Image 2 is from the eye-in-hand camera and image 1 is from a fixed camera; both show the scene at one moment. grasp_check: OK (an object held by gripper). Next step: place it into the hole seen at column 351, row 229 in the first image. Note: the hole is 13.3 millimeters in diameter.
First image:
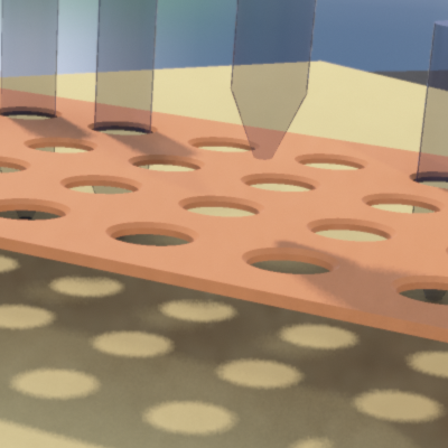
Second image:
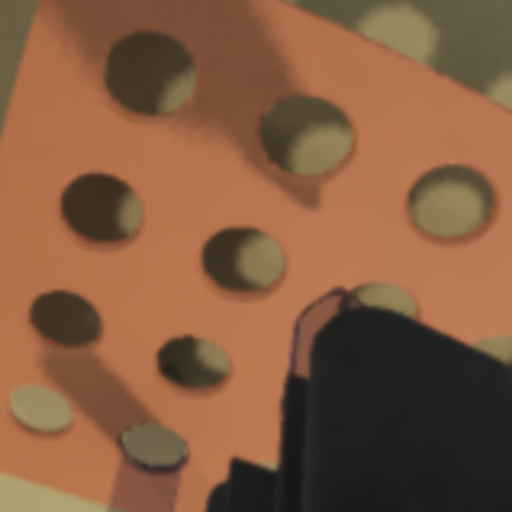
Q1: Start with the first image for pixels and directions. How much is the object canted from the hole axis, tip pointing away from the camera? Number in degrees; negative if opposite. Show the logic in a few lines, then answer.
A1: If it were straight, the object would be seen about 78° from end-on
It's seen about 72° from end-on
Its rear end leans 78 - 72 = 6° nearer to the camera, so its tip points further from the camera
Answer: +6
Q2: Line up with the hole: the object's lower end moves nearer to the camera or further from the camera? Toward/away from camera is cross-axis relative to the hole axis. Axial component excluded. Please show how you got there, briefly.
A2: The first image: tip at (262, 156), hole at (351, 229)
The second image: tip at (339, 295), hole at (241, 264)
Let g be the gap along the axis, d the offset away from the first image's camera, and s the offset to the right in the first image
s ≈ -15.3 mm
In the first image it looks 10.3 mm out along the axis: 0.97 g + 0.24 d + 0.01 s = 10.3
In the second image it looks 1.9 mm out along the axis: 0.56 g + 0.81 d + 0.14 s = 1.9
Solving: g = 11.5 mm, d = -3.0 mm
Answer: Further
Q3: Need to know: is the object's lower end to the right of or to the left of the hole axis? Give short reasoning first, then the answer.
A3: Tip at (262, 156), hole at (351, 229)
Gap along the axis ≈ 11.4 mm
Pushed straight in, it lands at (257, 226)
Its miss has a component of 94.1 px to the left
Scale that way ≈ 6.16 px/mm
Offset = 94.1 / 6.16 = 15.3 mm
Answer: Left
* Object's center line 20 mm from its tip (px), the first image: (274, 31)
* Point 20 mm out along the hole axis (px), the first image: (364, 106)
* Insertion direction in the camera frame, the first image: [-0.05, 0.93, 0.36]
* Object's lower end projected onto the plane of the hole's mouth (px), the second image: (339, 252)
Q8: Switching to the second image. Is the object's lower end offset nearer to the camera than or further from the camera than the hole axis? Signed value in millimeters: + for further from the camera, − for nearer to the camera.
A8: -3.9
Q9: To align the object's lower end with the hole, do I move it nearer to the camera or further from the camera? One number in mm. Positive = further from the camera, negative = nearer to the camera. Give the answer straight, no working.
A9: +3.9
